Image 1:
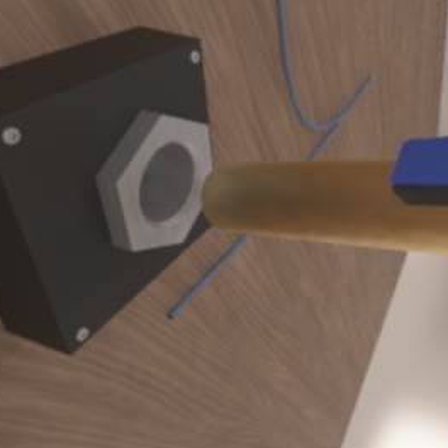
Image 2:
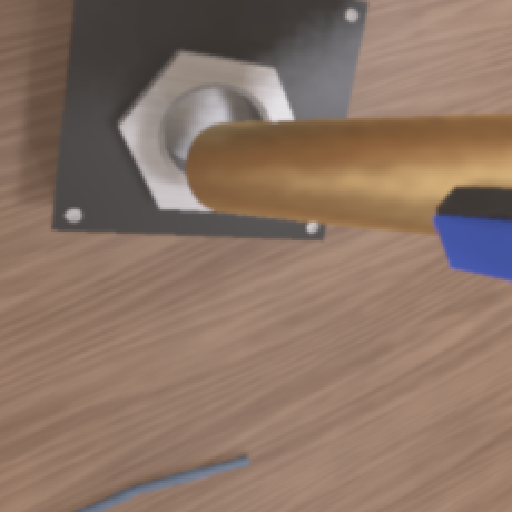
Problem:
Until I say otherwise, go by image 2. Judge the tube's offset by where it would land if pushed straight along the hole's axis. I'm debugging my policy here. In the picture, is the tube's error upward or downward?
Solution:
Downward

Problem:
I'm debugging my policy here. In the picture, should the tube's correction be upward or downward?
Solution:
Upward

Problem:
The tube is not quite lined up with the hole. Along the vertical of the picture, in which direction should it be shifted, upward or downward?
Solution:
Upward

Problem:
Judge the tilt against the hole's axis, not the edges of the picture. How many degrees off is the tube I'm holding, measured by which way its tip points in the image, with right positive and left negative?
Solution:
-27°

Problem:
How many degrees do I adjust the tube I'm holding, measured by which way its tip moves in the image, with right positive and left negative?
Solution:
27°

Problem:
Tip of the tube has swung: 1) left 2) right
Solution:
1

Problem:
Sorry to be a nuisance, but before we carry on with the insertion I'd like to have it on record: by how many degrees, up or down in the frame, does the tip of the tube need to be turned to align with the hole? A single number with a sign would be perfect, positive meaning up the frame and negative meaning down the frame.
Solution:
+9°

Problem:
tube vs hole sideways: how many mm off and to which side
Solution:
1.8 mm, left

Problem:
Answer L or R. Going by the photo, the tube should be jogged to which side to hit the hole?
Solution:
R

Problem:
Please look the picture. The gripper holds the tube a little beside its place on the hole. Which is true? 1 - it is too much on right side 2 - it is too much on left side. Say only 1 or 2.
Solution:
2
